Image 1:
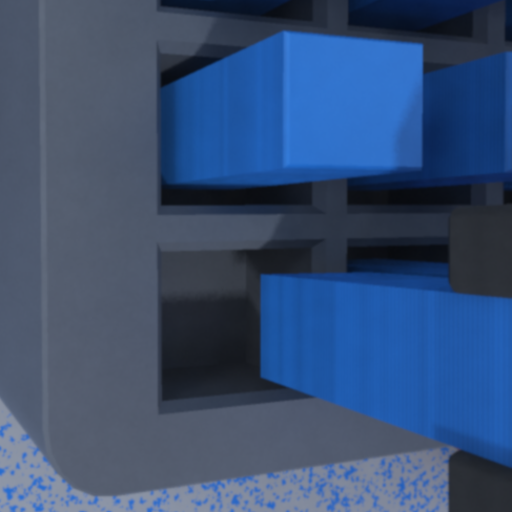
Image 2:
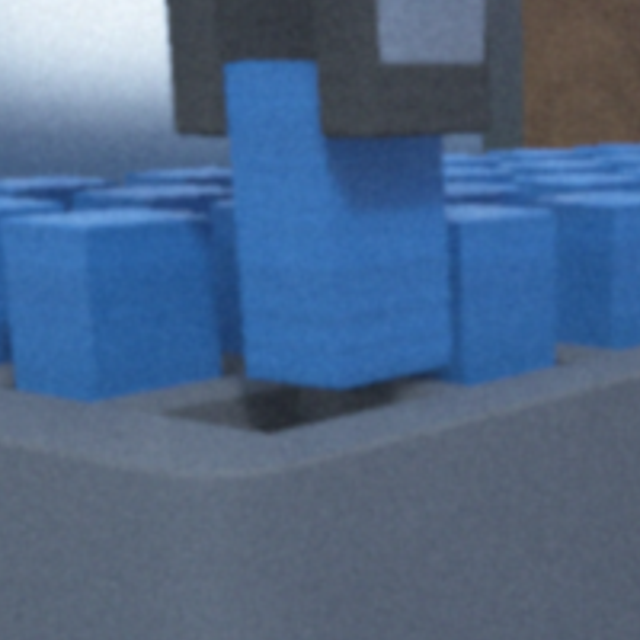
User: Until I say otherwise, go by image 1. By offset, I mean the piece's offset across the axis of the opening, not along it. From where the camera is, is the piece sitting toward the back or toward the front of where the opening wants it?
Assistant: back
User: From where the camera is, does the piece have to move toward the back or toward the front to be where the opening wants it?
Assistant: front
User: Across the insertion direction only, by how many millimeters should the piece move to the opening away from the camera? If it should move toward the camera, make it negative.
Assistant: -9.0 mm
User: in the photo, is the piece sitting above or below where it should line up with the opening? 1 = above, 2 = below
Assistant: 1
